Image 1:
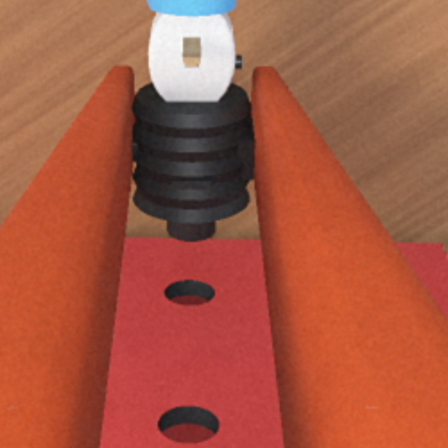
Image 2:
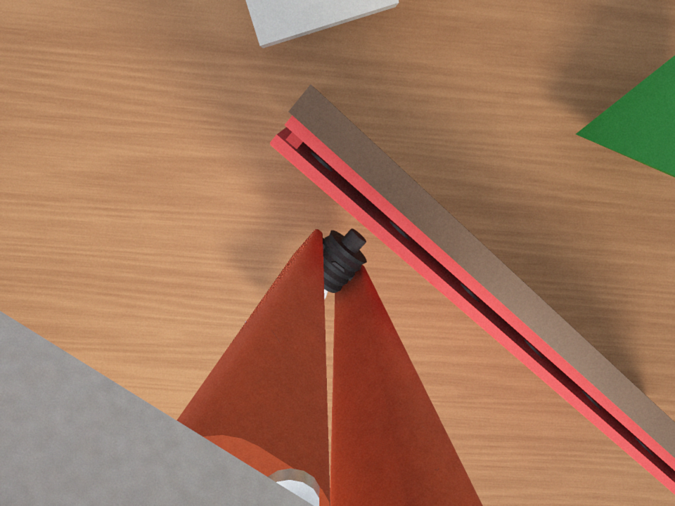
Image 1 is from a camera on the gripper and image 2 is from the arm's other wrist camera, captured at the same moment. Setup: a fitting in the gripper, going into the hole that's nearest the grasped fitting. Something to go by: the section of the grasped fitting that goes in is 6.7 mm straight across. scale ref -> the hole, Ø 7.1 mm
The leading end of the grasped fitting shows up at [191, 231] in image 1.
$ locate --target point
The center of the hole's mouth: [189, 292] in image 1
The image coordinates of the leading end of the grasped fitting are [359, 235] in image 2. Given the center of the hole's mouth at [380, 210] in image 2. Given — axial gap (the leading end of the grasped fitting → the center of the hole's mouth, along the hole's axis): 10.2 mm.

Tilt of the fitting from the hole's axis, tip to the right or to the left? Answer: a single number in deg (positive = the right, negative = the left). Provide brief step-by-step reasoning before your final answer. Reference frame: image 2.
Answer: Tip at [359, 235]
10 mm back along its center line: [338, 257]
If it were straight, that would be at [338, 257]
The difference has a component of 0.5 px to the right
At about 3.04 px/mm, that's 0.5 / 3.04 = 0.2 mm
Its back end leans asin(0.2 / 10) = 1° that way, so its tip points to the left
=> -1

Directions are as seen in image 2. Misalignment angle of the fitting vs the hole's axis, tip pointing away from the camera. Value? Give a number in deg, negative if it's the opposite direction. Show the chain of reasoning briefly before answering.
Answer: Tip at [359, 235]
10 mm back along its center line: [338, 257]
If it were straight, that would be at [338, 257]
The difference has a component of 0.1 px further from the camera
At about 0.71 px/mm, that's 0.1 / 0.71 = 0.1 mm
Its back end leans asin(0.1 / 10) = 1° that way, so its tip points nearer to the camera
=> -1

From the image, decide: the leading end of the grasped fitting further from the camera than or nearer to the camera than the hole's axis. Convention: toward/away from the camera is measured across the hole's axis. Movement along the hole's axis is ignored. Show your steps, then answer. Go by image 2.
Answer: Image 2: tip at [359, 235], hole at [380, 210]
Image 1: tip at [191, 231], hole at [189, 292]
Let g be the gap along the axis, d the offset away from image 2's camera, and s the offset to the right in image 2
s ≈ 0.3 mm
In image 2 it looks 10.3 mm out along the axis: 1.0 g - 0.1 d = 10.3
In image 1 it looks 8.1 mm out along the axis: 0.87 g + 0.48 d - 0.13 s = 8.1
Solving: g = 10.2 mm, d = -1.4 mm
=> Nearer
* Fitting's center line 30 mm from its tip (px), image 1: [192, 15]
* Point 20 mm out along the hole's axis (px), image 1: [193, 160]
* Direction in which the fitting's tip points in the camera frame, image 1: [-0.01, 0.94, 0.33]
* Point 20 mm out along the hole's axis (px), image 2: [338, 255]
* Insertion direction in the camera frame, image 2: [0.66, -0.71, -0.23]
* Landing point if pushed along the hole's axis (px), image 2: [380, 211]
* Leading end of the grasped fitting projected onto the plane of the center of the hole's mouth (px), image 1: [189, 297]
